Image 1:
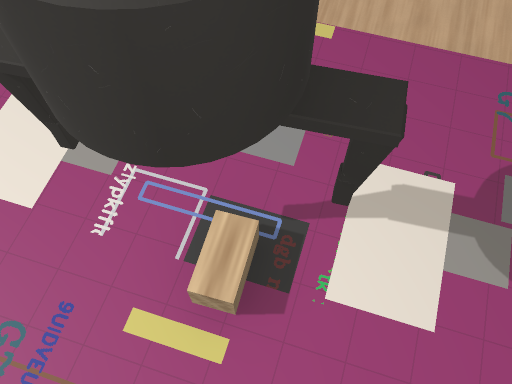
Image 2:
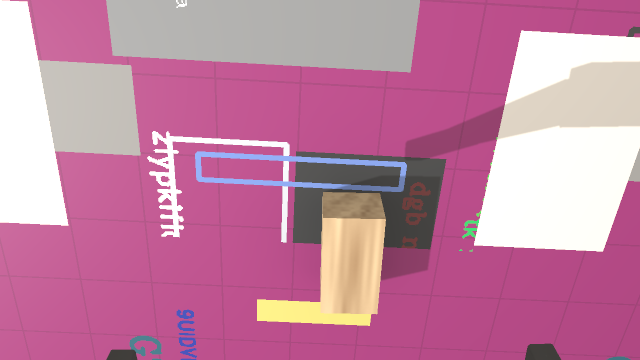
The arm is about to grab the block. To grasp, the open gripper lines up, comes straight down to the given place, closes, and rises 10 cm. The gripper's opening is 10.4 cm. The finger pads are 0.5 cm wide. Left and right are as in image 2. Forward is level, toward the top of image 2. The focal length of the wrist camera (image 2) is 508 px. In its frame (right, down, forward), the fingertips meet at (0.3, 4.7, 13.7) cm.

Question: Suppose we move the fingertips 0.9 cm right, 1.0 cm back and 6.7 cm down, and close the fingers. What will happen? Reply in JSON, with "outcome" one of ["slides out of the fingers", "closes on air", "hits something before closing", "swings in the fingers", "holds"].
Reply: {"outcome": "holds"}

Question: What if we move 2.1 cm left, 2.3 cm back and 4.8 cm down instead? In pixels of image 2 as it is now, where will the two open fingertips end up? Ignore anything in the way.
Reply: (131, 309) and (410, 305)

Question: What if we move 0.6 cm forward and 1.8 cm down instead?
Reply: (154, 297) and (506, 292)

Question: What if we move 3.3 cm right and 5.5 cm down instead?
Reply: (276, 245) and (560, 241)

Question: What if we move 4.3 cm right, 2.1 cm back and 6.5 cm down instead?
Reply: (304, 277) and (563, 273)
